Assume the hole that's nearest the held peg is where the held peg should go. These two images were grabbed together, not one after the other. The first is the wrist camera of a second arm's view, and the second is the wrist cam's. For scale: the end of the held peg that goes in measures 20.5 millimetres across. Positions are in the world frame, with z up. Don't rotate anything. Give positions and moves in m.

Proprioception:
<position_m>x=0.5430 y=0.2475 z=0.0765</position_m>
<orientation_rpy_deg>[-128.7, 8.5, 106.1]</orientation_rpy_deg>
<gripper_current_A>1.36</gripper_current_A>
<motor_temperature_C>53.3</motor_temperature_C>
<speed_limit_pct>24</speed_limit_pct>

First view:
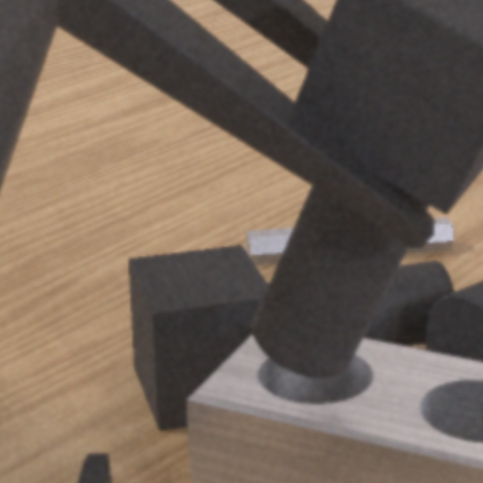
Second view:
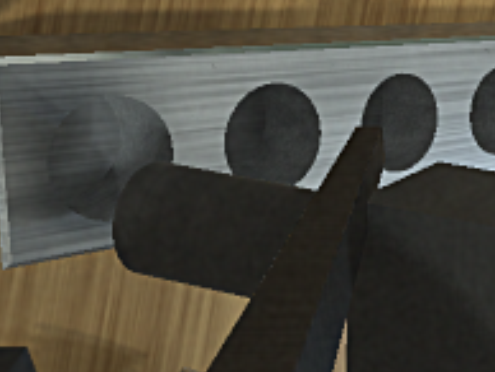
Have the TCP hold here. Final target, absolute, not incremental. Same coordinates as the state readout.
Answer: x=0.5430 y=0.2475 z=0.0765

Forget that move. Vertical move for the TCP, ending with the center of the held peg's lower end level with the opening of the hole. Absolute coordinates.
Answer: x=0.5430 y=0.2475 z=0.0644
